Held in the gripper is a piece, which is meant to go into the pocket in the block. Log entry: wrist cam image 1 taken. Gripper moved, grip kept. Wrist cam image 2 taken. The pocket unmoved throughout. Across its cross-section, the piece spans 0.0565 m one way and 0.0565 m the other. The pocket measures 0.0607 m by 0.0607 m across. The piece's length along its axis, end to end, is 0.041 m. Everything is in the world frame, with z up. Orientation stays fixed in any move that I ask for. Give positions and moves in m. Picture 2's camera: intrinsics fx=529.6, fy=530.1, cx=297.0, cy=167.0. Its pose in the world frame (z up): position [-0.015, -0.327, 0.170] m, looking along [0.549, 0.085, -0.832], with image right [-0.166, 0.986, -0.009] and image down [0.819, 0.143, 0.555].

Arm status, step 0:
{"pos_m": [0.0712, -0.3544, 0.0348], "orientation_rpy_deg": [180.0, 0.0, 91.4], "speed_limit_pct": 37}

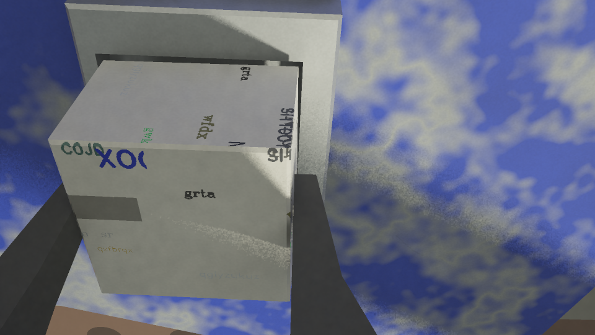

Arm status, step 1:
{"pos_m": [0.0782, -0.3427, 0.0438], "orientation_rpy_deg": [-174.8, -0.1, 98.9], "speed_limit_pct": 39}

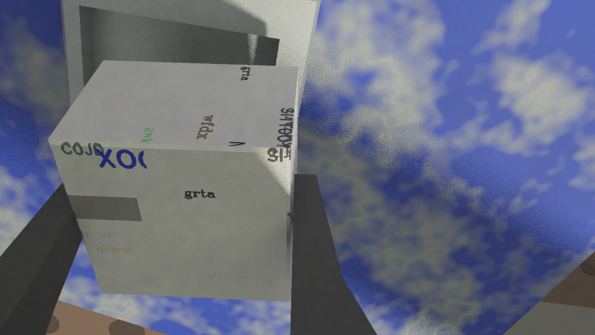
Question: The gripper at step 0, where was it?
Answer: [0.0712, -0.3544, 0.0348]
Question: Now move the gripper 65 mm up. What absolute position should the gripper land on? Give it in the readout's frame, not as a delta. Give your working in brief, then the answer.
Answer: Now at [0.0782, -0.3427, 0.0438]
Move by [0.0000, 0.0000, 0.0650]
x: 0.0782 + 0.0000 = 0.0782
y: -0.3427 + 0.0000 = -0.3427
z: 0.0438 + 0.0650 = 0.1088
So: [0.0782, -0.3427, 0.1088]
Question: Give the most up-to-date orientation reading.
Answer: [-174.8, -0.1, 98.9]
